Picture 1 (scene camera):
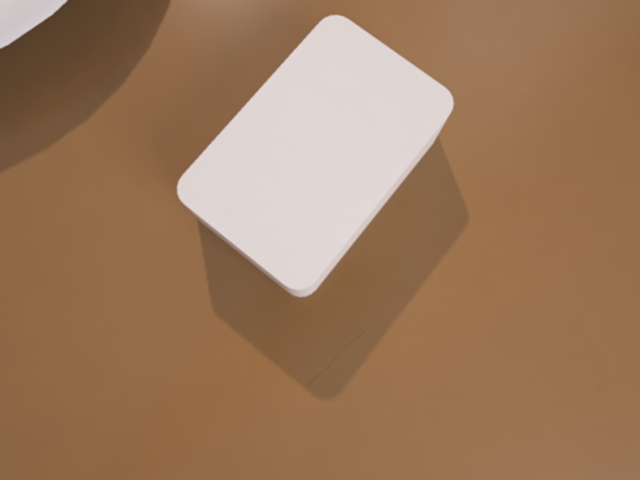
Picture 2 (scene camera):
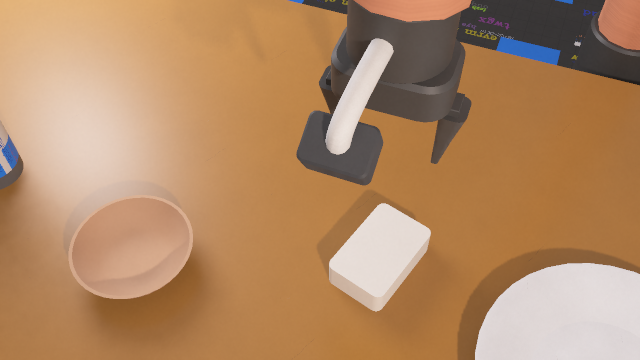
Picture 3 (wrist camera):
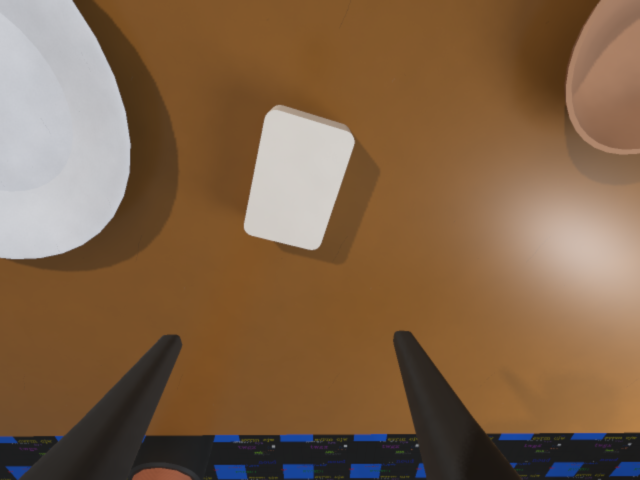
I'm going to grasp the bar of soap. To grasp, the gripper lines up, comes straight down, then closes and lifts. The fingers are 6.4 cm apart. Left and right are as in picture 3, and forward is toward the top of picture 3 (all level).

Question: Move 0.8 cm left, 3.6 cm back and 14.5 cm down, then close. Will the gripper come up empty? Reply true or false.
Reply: true

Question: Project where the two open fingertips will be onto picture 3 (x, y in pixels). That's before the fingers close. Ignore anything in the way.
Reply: (252, 229) and (337, 227)

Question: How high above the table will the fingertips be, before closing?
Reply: 0.7 cm
